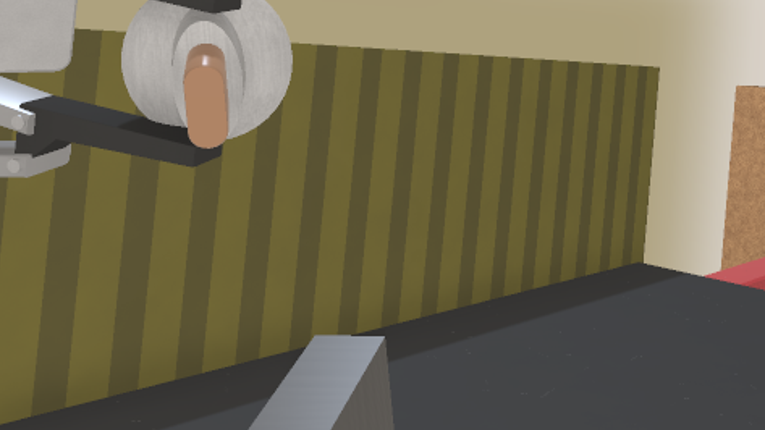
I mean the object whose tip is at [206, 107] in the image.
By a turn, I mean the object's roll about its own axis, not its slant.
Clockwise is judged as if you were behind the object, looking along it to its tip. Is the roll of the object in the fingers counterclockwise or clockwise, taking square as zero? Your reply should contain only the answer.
Clockwise
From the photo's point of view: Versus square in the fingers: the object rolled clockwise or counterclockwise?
Counterclockwise
